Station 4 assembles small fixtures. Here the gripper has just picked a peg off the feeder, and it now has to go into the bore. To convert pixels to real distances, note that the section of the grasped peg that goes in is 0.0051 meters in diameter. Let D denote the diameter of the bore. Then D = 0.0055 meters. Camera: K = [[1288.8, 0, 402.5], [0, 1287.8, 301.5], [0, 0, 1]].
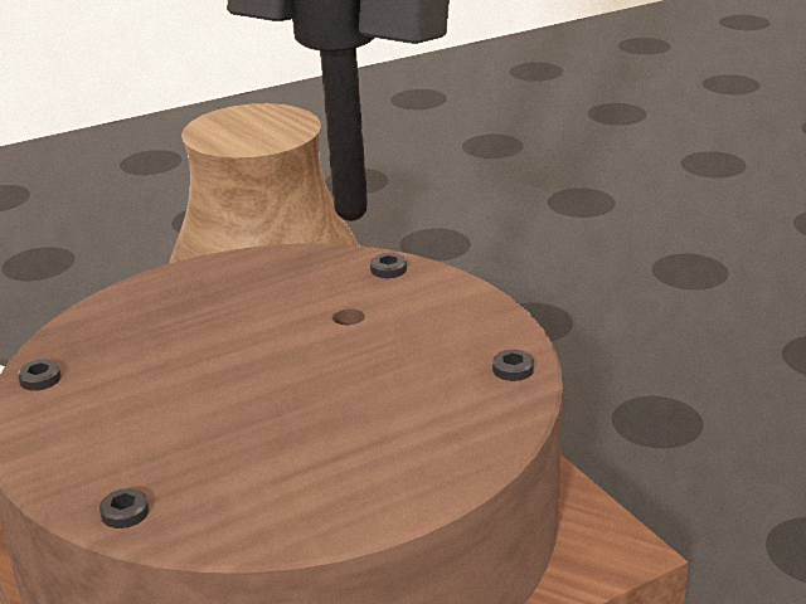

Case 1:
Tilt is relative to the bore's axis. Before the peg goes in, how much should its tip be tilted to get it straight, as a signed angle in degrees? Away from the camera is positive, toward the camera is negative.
-3°
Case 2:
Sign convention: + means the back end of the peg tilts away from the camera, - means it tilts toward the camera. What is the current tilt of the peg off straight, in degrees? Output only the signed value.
-3
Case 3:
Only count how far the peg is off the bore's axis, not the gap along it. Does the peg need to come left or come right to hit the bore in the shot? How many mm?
Left, 1.5 mm
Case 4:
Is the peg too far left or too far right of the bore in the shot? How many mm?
Right, 1.5 mm
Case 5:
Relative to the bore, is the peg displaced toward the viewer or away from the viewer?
Toward the viewer
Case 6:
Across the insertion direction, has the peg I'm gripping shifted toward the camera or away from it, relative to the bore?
It has shifted toward the camera.
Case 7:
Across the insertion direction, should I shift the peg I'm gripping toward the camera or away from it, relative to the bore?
I should shift it away from the camera.
